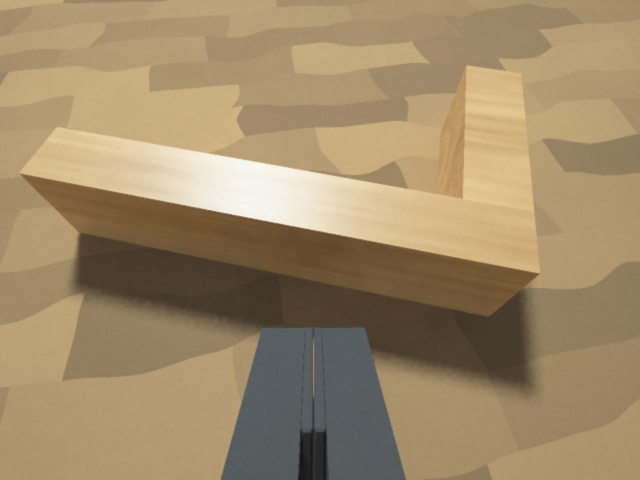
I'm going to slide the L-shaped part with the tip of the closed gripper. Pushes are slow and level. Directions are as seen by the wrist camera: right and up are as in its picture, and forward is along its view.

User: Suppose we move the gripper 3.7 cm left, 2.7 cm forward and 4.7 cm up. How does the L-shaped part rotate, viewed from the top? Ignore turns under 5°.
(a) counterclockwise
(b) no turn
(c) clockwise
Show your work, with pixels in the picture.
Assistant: The push goes from (313, 349) to (211, 196).
In the picture, it goes mostly up.
The center of mass is at (341, 203).
The push's line passes left of the center of mass.
Pushing up, left of the center of mass, turns it clockwise.
Answer: c
